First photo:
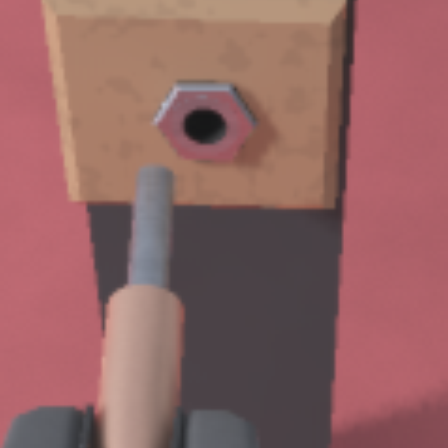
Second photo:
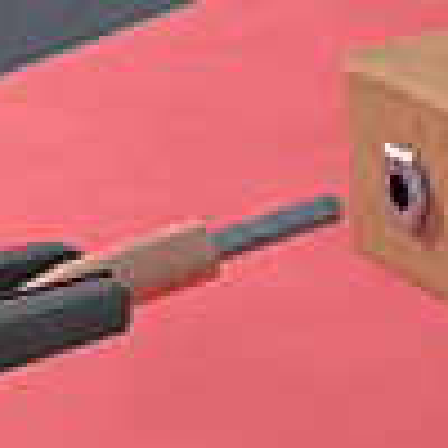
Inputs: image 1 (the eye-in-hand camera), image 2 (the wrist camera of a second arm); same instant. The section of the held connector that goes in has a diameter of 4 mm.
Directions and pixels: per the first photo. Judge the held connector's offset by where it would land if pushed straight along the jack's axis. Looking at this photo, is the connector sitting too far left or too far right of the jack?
It's sitting too far left.
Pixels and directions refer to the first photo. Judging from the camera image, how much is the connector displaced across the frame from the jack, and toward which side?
4 mm toward the left
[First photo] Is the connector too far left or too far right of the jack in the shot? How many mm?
Left, 4 mm
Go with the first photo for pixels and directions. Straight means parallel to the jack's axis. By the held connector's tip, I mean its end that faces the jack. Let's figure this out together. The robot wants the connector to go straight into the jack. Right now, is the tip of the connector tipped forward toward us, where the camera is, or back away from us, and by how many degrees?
Forward toward us, 5 degrees.
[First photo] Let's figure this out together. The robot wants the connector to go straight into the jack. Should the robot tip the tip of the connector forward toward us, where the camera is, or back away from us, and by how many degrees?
Back away from us, 5 degrees.
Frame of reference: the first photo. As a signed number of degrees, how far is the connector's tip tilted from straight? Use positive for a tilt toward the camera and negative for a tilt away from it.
+5°
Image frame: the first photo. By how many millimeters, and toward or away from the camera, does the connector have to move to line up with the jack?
2 mm toward the camera.
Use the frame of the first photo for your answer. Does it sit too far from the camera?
Yes.
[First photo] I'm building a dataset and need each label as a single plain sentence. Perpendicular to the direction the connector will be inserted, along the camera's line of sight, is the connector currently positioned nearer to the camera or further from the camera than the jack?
It is positioned further from the camera.
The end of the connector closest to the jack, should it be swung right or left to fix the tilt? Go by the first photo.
It should be swung right.
